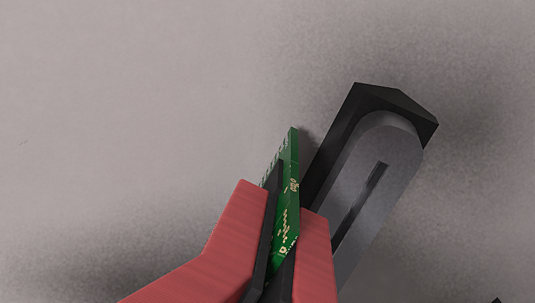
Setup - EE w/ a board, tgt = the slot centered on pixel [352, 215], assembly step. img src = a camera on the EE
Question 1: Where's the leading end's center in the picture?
[265, 179]
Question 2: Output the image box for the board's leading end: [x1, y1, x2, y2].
[235, 125, 298, 228]
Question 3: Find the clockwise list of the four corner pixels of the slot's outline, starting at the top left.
[379, 161], [388, 165], [328, 263], [320, 259]
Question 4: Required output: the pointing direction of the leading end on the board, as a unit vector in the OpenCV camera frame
[0.04, -0.45, 0.89]
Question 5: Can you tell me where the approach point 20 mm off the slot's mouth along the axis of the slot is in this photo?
[356, 271]
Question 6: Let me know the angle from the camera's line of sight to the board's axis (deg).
29.6°
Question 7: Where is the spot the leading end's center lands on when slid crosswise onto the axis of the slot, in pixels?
[352, 218]
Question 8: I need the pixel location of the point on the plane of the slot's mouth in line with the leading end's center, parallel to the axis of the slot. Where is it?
[266, 177]
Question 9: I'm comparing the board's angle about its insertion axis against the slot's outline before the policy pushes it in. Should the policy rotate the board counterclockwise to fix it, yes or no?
Yes.
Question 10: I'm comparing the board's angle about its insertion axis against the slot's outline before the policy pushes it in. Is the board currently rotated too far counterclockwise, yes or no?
No.
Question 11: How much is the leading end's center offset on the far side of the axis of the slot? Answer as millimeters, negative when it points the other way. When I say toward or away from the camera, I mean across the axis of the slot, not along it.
-7.9
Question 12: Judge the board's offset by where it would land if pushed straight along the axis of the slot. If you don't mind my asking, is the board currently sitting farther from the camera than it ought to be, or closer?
closer
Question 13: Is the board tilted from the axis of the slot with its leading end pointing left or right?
left
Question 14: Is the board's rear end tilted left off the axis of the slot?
no
